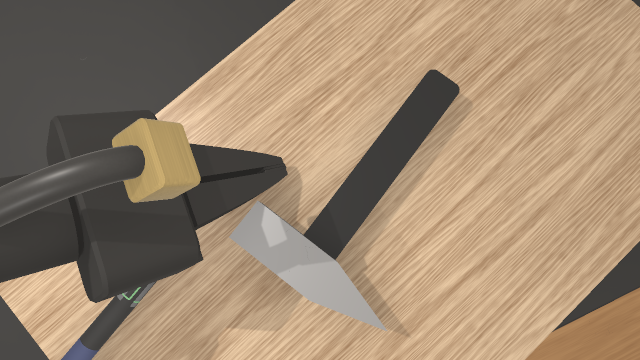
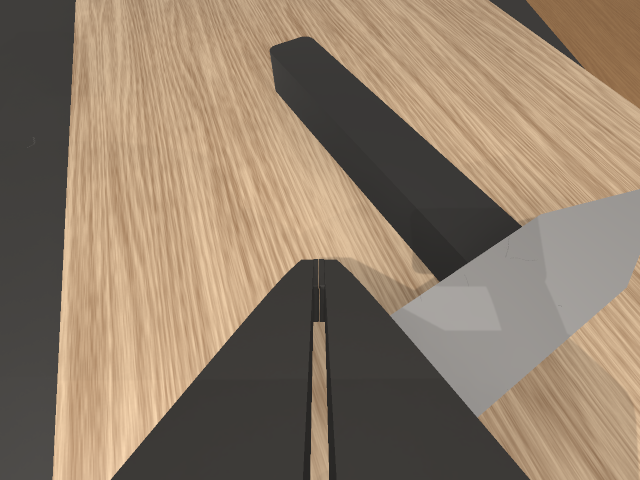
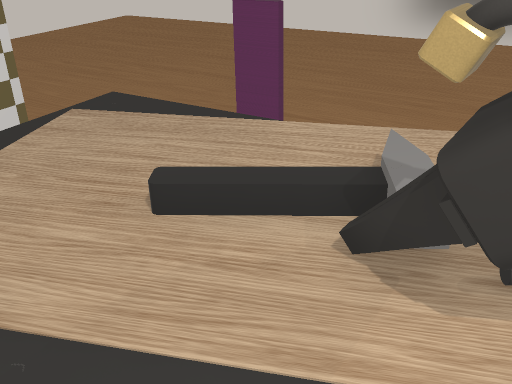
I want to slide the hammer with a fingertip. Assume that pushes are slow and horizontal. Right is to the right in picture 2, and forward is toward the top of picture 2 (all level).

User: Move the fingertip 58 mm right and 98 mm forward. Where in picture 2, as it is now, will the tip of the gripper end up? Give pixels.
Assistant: (422, 109)

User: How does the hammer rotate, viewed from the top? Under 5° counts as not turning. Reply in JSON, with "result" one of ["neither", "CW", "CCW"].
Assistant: {"result": "CW"}

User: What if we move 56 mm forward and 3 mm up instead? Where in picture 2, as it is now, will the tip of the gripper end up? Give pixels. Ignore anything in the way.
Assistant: (319, 162)
